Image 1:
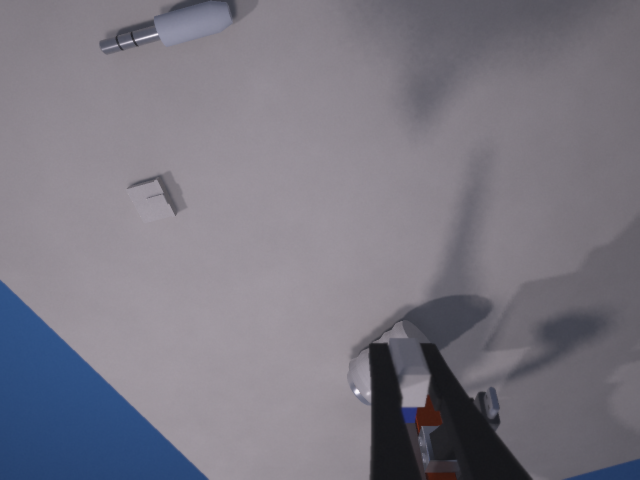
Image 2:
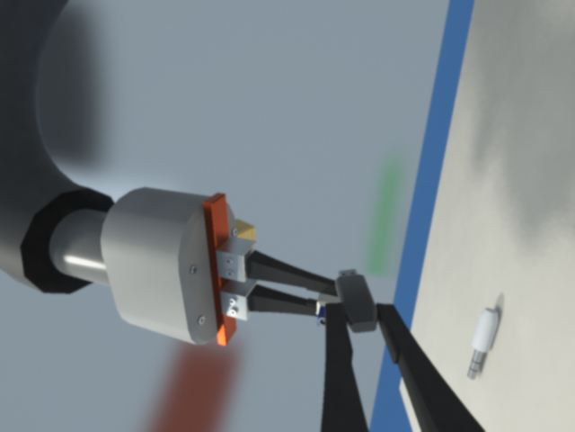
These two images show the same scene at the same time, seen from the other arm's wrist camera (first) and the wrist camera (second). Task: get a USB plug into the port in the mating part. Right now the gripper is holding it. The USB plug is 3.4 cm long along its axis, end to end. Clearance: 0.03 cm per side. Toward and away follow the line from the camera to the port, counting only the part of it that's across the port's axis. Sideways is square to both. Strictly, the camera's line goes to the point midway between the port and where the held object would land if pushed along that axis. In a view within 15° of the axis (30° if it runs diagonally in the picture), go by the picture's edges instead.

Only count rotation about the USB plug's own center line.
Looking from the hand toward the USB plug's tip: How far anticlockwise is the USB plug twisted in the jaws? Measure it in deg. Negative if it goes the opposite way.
9.0
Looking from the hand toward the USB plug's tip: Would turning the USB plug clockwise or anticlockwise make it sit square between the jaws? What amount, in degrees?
9.0° clockwise
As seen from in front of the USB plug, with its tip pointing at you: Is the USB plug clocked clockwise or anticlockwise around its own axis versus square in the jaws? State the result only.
Clockwise
